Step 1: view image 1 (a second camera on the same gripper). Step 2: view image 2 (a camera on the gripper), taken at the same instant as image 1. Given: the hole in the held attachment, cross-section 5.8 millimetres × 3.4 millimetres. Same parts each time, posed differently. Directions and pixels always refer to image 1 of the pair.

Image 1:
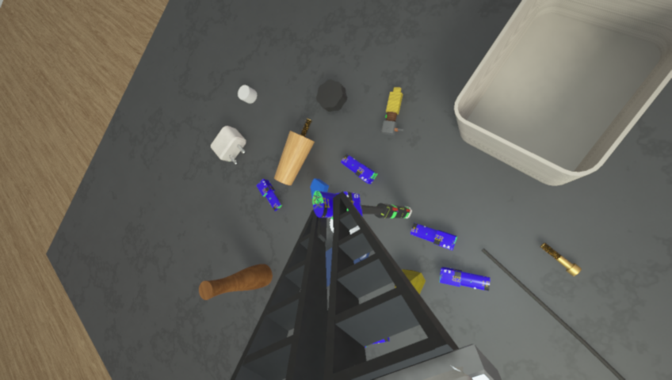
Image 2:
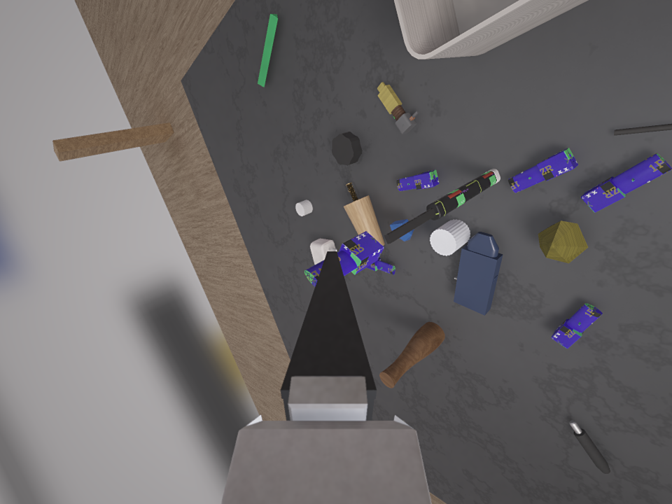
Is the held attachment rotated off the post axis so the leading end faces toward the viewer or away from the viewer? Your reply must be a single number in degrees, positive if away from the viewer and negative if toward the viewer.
0
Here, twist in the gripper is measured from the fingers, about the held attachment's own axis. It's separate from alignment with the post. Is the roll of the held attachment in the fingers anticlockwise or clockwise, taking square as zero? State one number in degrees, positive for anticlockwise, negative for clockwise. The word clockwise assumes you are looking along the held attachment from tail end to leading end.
-20
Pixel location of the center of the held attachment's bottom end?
[352, 206]
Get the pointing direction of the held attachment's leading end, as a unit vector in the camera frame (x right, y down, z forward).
[0.44, 0.09, 0.90]

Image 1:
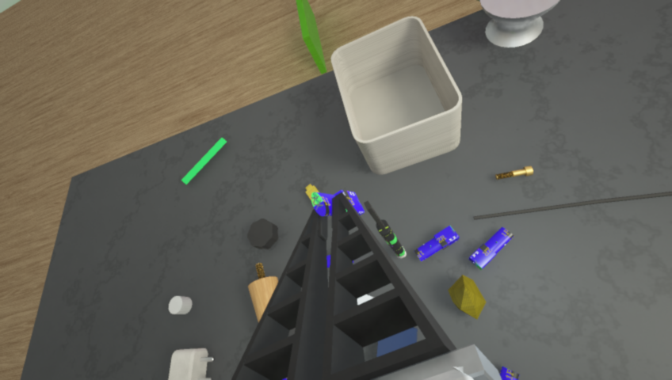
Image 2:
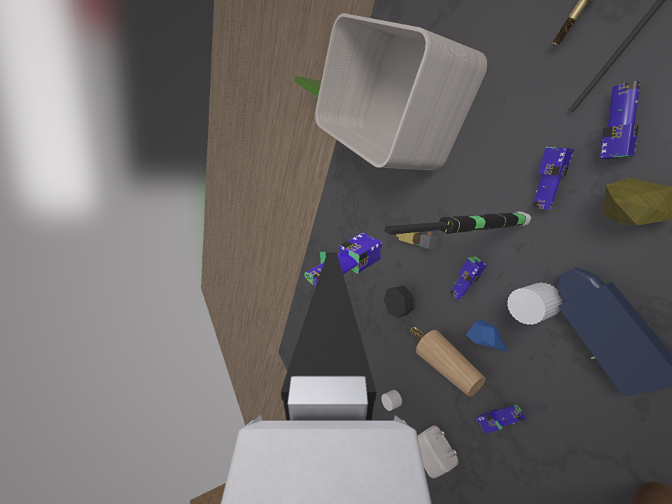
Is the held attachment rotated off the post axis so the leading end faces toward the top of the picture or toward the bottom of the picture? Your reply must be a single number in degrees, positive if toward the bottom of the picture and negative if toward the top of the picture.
-17
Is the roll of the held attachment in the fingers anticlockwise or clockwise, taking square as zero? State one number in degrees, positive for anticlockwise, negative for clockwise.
0
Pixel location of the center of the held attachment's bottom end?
[351, 206]
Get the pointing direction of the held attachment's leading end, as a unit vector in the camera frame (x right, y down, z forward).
[0.43, 0.08, 0.90]

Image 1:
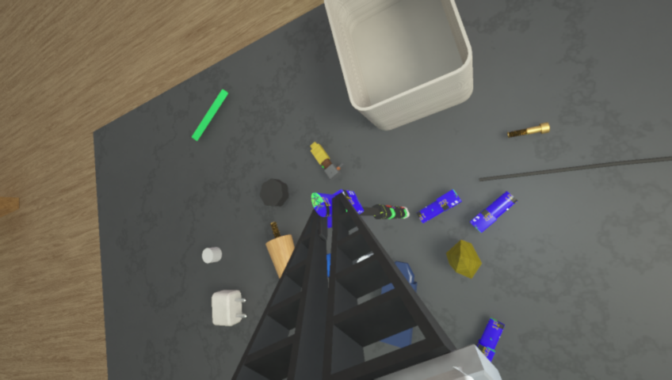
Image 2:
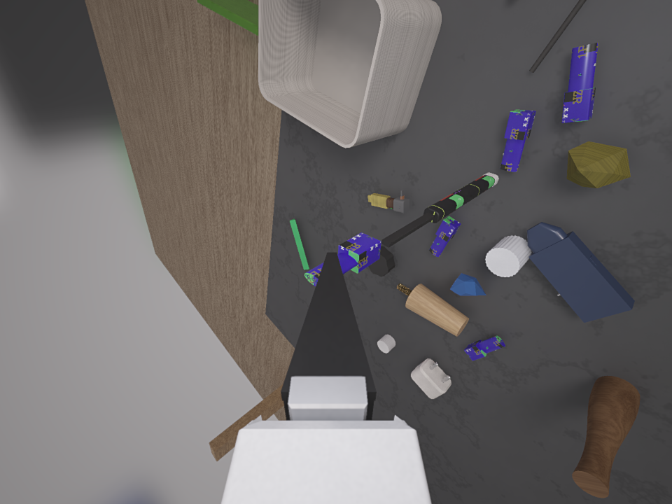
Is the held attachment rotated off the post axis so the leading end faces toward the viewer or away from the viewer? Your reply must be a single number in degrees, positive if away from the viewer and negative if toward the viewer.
1
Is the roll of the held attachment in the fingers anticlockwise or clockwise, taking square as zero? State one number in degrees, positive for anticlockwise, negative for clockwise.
0
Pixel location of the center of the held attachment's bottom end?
[350, 205]
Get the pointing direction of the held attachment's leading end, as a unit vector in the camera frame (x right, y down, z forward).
[0.41, 0.06, 0.91]

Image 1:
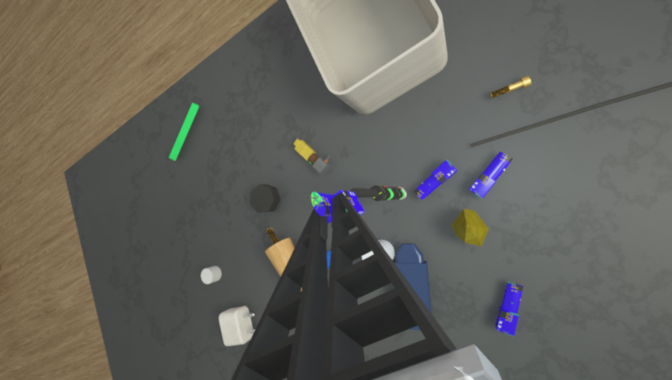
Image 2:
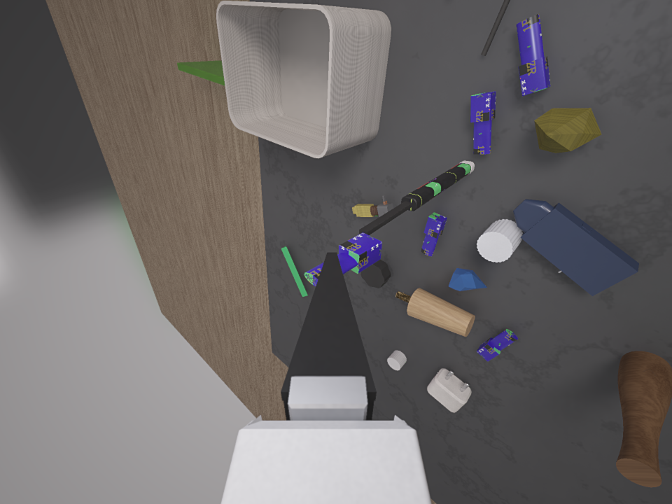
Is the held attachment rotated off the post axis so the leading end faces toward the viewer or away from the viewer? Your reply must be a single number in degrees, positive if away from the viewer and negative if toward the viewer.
-2
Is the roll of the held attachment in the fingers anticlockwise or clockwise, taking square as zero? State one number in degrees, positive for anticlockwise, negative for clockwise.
0
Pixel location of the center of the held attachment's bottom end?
[351, 206]
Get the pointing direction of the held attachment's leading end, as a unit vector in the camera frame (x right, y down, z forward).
[0.43, 0.08, 0.90]
